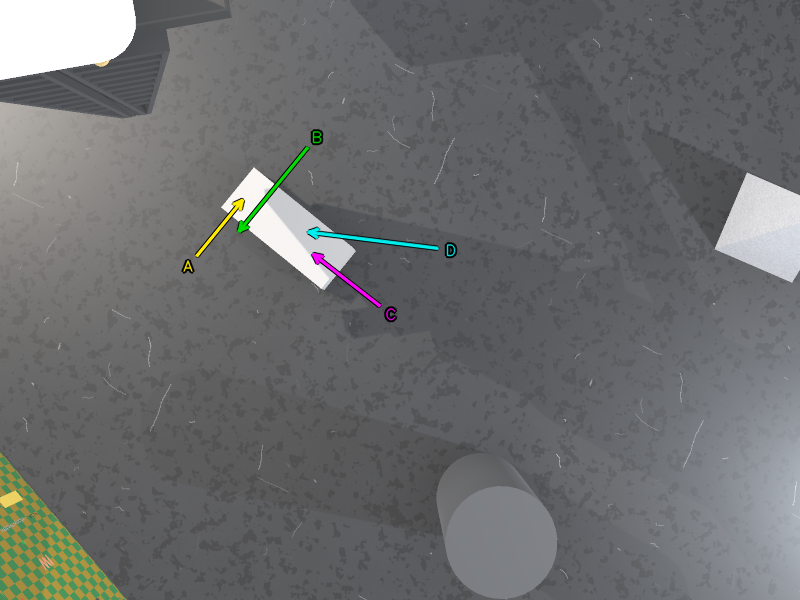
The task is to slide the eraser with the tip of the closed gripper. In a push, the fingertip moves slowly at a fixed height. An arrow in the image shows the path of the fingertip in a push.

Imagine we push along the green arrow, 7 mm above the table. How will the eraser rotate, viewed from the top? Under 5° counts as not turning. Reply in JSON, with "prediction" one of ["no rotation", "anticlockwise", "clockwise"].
{"prediction": "anticlockwise"}
